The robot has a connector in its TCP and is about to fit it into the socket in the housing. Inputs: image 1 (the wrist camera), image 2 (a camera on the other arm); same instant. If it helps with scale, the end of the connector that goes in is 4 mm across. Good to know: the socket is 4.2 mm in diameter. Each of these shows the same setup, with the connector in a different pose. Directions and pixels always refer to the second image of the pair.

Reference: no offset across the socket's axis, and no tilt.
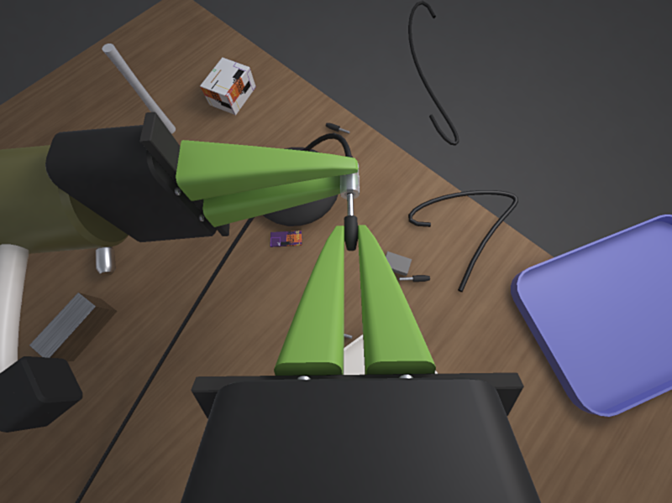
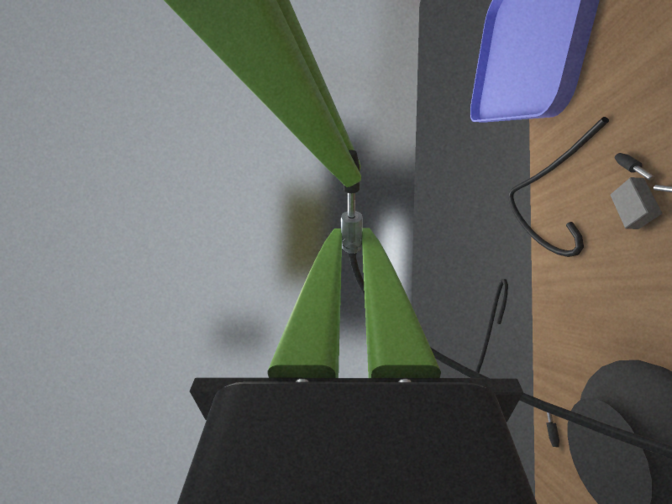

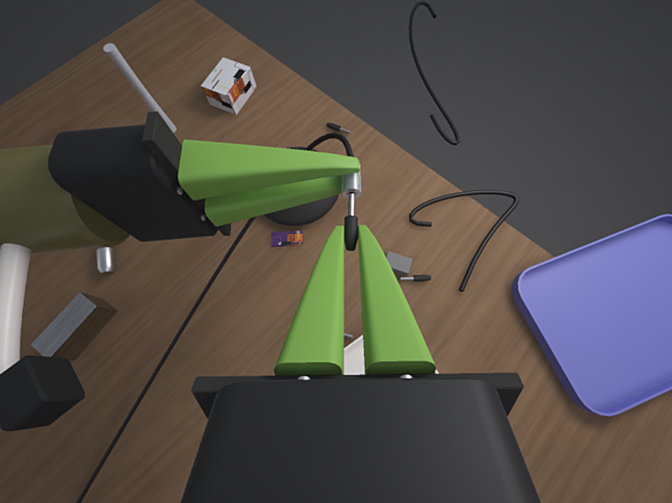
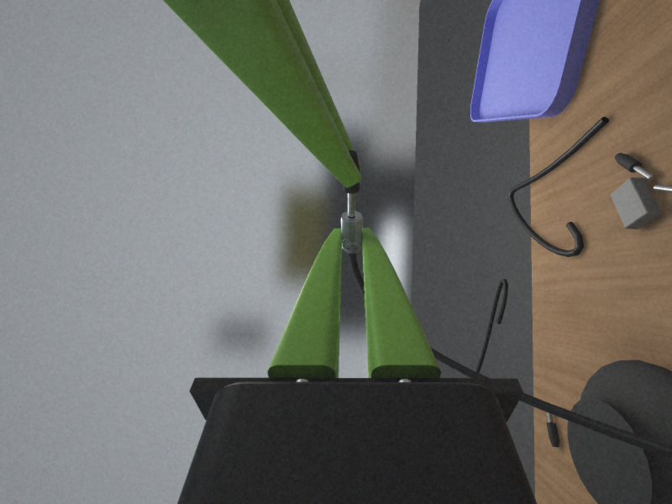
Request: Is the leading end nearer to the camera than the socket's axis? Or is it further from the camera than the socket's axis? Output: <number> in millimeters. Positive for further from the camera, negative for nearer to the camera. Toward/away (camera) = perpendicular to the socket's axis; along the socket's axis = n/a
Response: 0
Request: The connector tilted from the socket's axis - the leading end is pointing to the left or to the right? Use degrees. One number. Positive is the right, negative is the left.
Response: 0
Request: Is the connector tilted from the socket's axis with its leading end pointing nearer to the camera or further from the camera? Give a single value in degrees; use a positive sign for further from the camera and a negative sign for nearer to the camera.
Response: 2

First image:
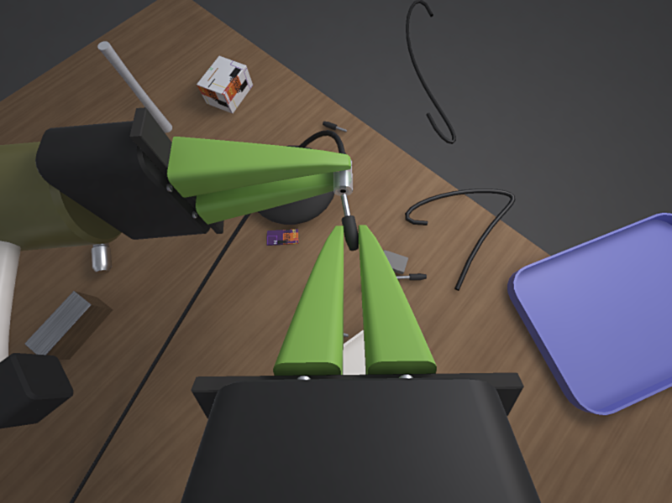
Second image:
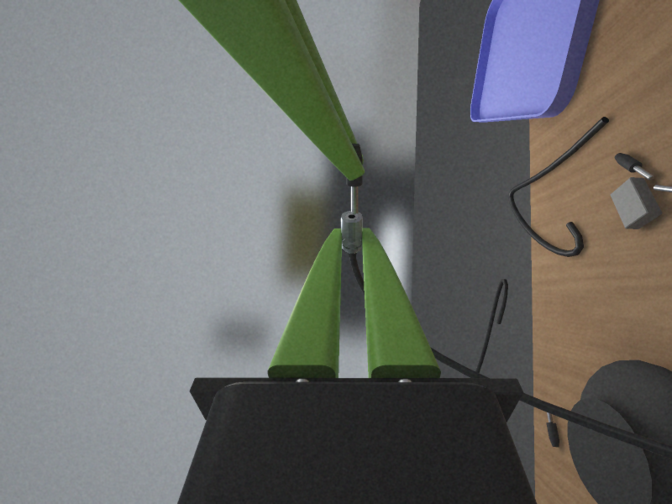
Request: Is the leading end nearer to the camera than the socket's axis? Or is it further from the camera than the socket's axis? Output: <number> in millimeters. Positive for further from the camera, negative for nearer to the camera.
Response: 0
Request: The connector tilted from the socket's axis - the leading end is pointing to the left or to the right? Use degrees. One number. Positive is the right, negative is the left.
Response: 0
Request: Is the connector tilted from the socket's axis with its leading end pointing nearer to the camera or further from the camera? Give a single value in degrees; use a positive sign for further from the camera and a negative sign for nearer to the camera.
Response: -9

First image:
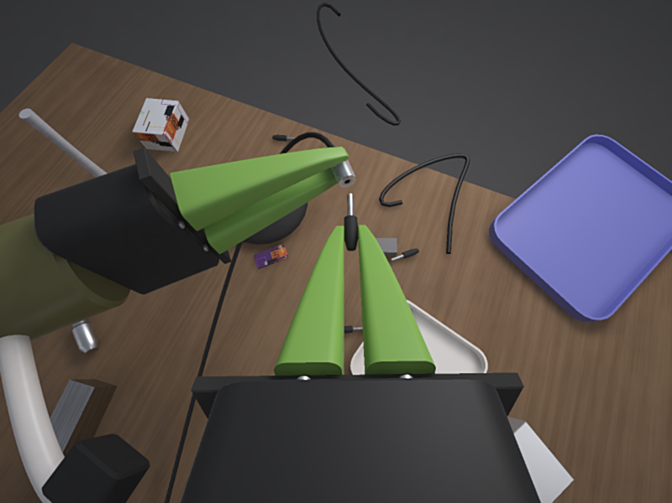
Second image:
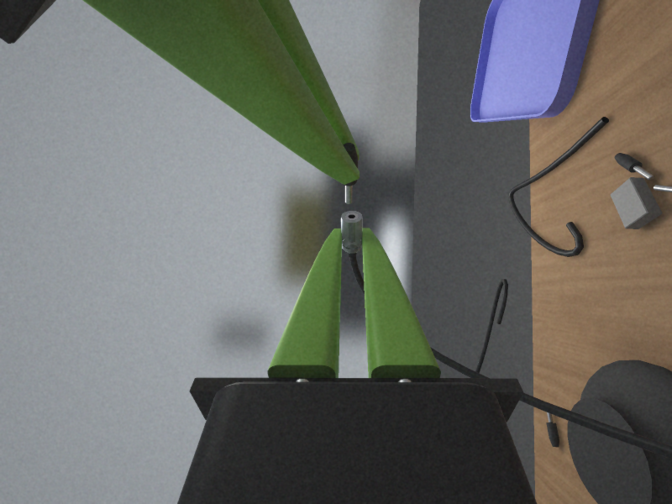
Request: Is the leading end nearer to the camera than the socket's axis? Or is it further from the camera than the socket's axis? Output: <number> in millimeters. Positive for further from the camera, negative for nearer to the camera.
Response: -2
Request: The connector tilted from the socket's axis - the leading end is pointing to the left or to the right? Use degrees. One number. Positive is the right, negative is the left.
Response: -1
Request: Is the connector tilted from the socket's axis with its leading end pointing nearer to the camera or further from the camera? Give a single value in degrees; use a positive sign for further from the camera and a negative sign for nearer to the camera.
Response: 19
